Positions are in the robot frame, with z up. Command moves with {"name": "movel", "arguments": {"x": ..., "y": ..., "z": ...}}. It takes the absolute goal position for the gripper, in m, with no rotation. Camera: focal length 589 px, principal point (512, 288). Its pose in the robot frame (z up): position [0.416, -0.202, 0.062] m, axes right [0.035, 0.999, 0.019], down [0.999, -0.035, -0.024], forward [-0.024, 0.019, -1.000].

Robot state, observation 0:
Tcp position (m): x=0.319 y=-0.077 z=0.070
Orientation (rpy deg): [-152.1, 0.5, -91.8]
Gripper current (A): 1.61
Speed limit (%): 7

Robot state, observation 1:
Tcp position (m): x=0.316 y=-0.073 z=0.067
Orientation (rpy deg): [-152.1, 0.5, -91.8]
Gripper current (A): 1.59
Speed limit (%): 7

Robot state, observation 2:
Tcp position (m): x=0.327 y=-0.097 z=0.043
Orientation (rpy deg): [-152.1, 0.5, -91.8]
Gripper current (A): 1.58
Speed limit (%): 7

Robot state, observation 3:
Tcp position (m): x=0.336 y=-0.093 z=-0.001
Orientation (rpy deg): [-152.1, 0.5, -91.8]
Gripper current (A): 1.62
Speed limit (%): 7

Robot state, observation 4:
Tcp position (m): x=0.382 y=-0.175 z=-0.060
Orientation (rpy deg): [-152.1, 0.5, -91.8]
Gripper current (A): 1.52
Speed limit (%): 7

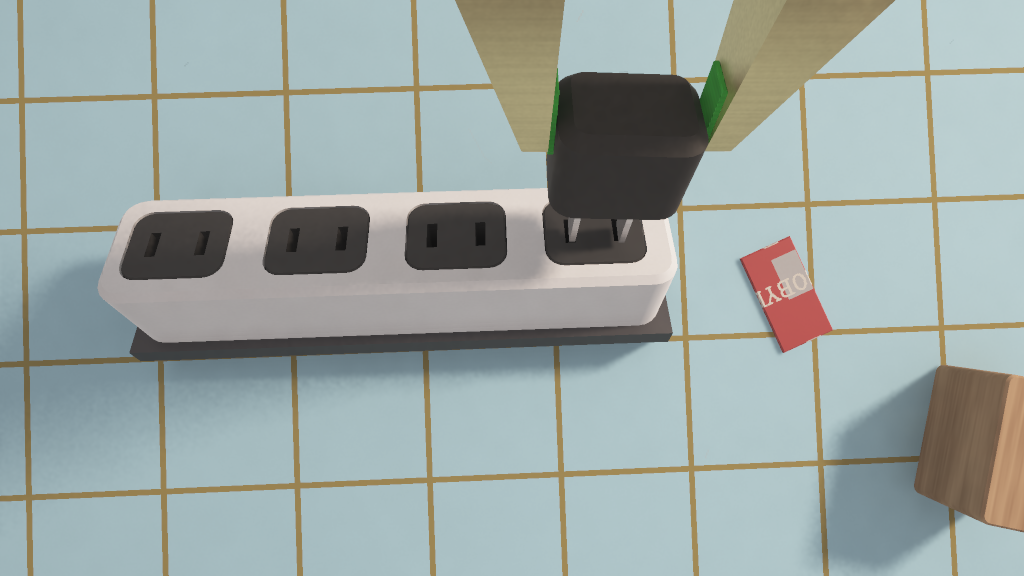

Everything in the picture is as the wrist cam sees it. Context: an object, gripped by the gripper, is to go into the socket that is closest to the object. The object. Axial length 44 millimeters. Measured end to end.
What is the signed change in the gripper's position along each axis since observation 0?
x=0.063 y=-0.098 z=-0.130
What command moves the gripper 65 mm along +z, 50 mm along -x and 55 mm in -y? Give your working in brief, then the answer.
Now at x=0.382 y=-0.175 z=-0.060
Move by x=-0.050 y=-0.055 z=0.065
x: 0.382 - 0.050 = 0.332
y: -0.175 - 0.055 = -0.230
z: -0.060 + 0.065 = 0.005
Answer: {"name": "movel", "arguments": {"x": 0.332, "y": -0.230, "z": 0.005}}
